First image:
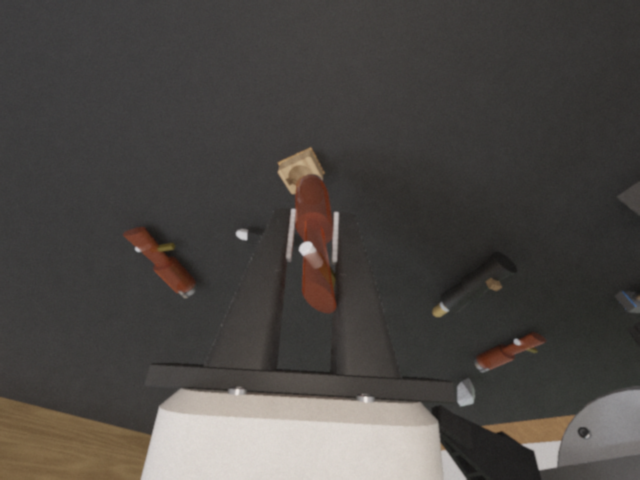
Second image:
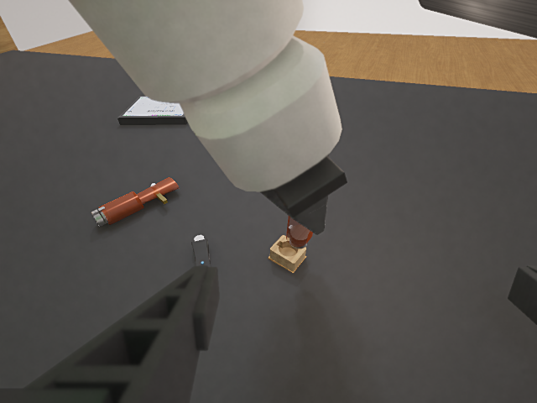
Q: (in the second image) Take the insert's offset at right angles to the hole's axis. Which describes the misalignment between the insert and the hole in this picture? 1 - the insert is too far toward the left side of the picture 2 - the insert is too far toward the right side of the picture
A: 2

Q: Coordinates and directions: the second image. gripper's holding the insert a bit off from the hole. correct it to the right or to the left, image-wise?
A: to the left

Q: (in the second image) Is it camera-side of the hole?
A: Yes.

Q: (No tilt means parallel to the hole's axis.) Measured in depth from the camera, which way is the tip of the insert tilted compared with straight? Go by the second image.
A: Away from the camera

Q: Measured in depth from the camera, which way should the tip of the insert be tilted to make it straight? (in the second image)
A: Toward the camera
